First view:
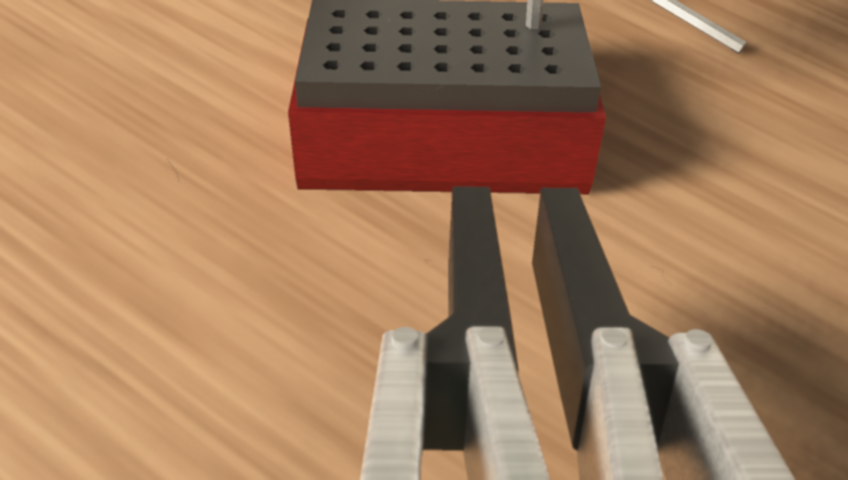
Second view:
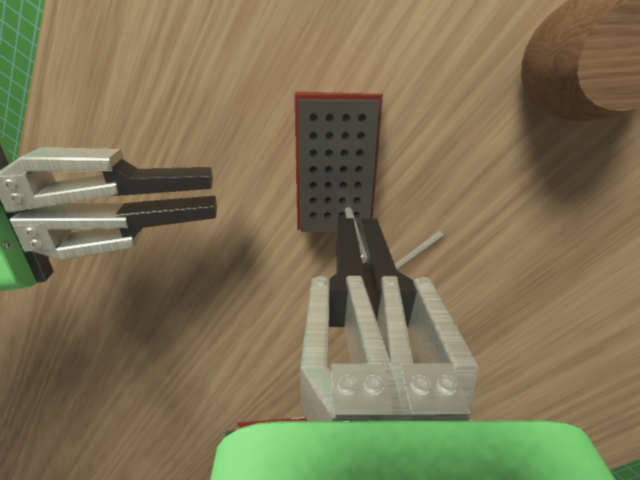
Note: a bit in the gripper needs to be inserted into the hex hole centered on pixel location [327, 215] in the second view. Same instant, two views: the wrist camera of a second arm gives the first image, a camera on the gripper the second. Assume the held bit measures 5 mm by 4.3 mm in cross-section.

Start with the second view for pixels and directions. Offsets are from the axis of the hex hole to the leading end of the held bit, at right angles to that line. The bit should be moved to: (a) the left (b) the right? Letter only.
a
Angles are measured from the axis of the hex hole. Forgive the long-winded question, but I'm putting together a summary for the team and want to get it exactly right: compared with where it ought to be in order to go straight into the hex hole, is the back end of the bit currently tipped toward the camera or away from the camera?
Toward
